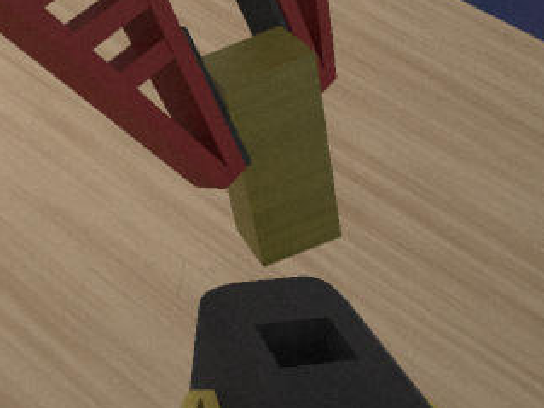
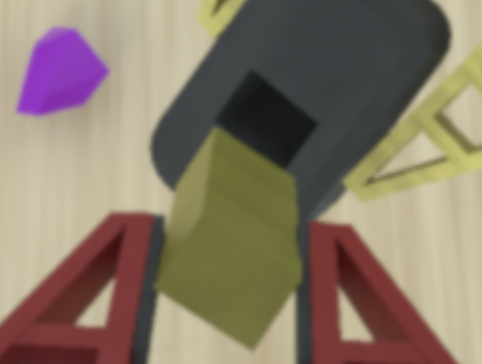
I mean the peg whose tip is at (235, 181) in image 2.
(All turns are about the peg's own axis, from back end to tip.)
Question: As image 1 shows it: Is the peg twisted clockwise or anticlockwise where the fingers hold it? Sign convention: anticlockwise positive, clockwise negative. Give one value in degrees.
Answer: -30

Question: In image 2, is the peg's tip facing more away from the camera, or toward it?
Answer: away

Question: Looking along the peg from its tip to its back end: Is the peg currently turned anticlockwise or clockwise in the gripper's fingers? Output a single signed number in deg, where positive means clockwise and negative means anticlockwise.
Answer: -30

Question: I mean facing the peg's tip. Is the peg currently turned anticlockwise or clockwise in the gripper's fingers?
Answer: anticlockwise

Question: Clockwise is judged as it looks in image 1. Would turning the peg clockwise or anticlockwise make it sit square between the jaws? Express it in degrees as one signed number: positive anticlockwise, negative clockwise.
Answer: 30
